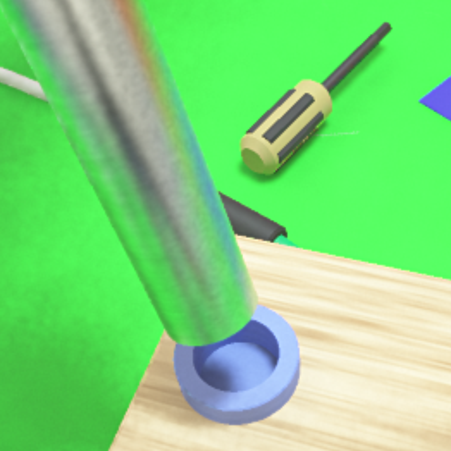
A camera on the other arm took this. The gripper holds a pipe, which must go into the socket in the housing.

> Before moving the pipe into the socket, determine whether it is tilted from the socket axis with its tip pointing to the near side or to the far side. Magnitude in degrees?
Near side, 17°
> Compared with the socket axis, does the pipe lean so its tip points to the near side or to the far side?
Near side
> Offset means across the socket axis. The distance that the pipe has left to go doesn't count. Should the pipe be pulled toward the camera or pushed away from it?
pushed
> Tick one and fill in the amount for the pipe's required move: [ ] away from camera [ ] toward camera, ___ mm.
Away from camera, 3.4 mm
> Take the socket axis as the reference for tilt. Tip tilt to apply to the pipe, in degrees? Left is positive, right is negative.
+9°
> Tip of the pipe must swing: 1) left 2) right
1
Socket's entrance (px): (235, 353)
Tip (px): (211, 311)
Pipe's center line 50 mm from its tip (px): (118, 104)
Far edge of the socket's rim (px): (228, 318)
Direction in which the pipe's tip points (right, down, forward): [0.28, 0.70, 0.66]
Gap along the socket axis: 25.0 mm
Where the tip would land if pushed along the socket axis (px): (224, 368)
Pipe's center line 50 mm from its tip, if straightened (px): (171, 140)
